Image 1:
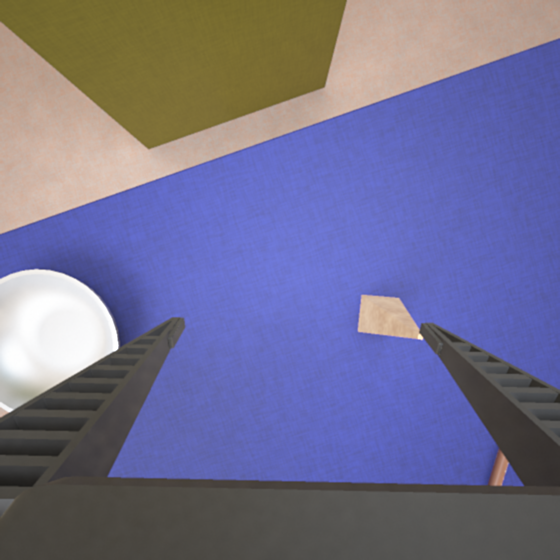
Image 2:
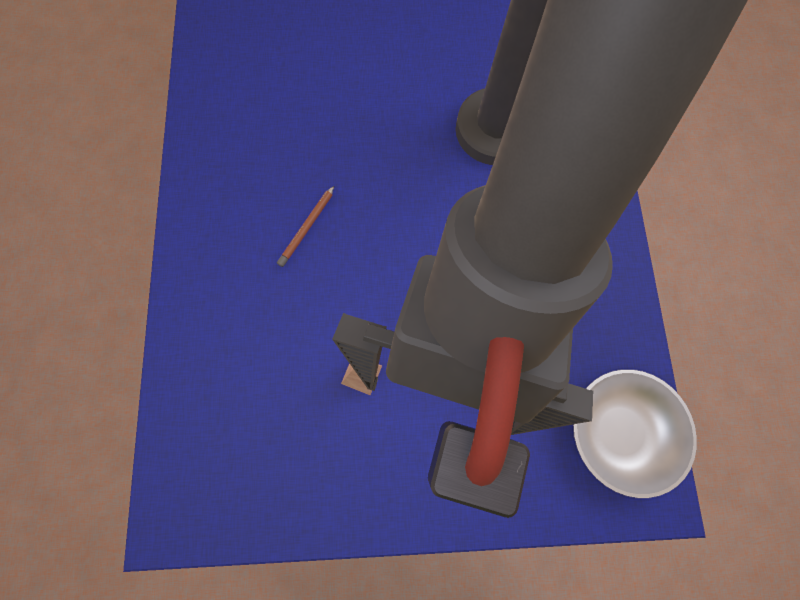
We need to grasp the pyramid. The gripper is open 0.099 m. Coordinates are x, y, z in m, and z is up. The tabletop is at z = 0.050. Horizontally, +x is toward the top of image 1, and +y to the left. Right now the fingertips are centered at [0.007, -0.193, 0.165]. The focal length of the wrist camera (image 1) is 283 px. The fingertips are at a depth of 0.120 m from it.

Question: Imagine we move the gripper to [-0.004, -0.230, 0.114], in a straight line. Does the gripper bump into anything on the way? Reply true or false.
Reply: false

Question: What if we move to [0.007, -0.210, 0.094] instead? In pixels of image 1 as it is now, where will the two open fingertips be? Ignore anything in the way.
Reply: [246, 300] and [393, 303]

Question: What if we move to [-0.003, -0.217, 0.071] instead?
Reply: [258, 309] and [389, 312]

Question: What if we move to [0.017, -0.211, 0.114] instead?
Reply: [243, 289] and [409, 292]

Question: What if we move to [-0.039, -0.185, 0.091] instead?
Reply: [209, 366] and [353, 369]
